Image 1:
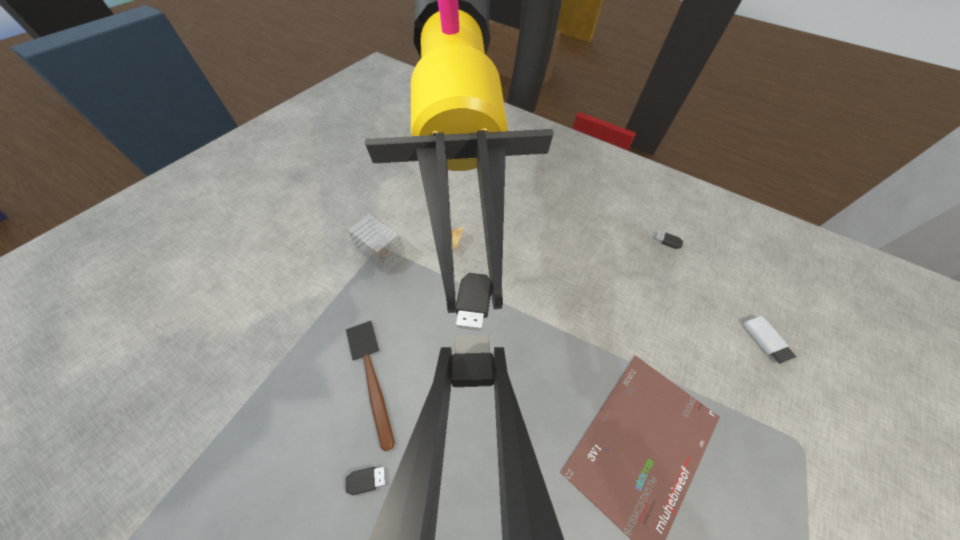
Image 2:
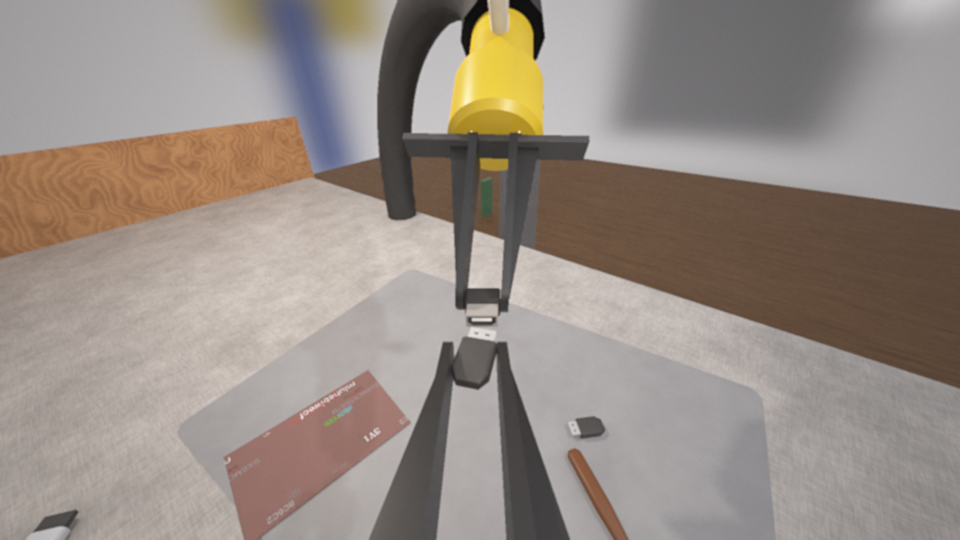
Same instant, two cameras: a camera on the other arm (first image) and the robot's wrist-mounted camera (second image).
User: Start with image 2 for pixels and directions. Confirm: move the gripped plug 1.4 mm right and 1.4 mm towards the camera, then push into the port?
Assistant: No. That move goes the wrong way. Tilt the gripped plug's back end 11° right, pivoting on its tip. Shift the gripped plug 1.4 mm left and 1.4 mm towards the camera. Then slide it straight in.
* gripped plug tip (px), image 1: (468, 328)
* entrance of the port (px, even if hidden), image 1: (471, 338)
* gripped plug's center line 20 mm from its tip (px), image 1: (474, 296)
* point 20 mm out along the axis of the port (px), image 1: (470, 305)
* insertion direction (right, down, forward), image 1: [0.04, 0.83, -0.56]
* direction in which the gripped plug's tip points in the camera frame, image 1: [-0.14, 0.82, -0.56]
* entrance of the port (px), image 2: (481, 321)
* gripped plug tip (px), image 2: (483, 331)
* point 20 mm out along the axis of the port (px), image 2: (479, 348)
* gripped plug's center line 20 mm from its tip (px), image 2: (474, 359)
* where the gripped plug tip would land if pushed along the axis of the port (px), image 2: (484, 323)
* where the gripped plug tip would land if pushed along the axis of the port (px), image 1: (469, 339)
